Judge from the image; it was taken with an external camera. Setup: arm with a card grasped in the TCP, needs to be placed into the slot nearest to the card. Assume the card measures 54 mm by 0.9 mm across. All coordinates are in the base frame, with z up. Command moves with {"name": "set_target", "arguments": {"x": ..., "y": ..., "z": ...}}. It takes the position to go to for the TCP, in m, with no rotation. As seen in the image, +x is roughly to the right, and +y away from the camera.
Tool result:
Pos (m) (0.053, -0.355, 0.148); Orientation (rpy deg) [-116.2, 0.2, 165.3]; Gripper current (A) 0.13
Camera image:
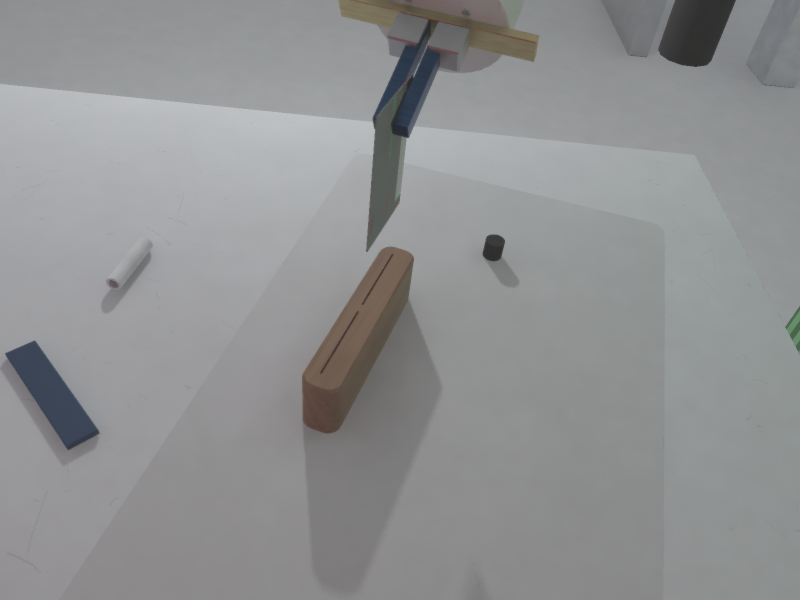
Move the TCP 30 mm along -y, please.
{"name": "set_target", "arguments": {"x": 0.053, "y": -0.385, "z": 0.148}}

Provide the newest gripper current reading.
0.13 A
